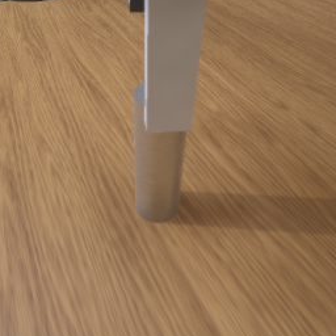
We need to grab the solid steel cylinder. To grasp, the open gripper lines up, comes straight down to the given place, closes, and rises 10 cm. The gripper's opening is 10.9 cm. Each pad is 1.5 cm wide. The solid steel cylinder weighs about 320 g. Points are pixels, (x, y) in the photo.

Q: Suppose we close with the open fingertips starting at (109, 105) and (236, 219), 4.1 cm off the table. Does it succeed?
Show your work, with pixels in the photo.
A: Way in: clear.
The fingers overlap it by 3.6 cm from their tips.
Width at the pads: 2.5 cm
Once gripped, the pads press on it head-on.
Weight: about 320 g
Center of mass: (159, 157), 0.2 cm horizontally from the middle of where it's gripped
The pads can hold that.
Answer: Yes.
